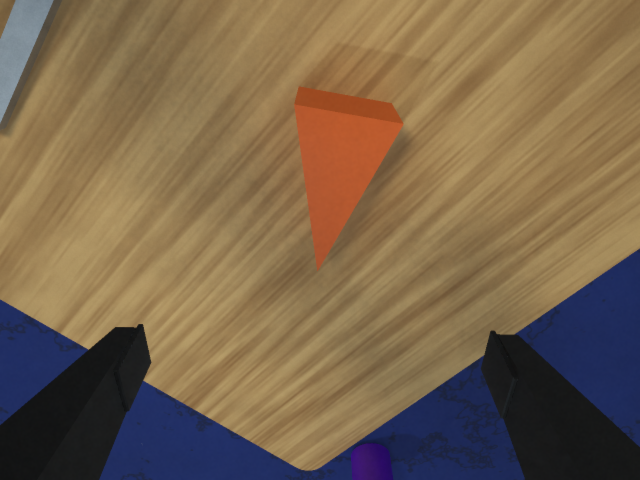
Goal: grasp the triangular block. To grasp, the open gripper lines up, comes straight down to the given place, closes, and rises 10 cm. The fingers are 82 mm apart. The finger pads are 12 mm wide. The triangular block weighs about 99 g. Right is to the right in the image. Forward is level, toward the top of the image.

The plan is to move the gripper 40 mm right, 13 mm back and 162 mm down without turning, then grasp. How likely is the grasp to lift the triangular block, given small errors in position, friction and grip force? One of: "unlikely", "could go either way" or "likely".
unlikely

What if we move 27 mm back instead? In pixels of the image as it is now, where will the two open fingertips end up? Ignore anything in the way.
[165, 418] and [467, 424]
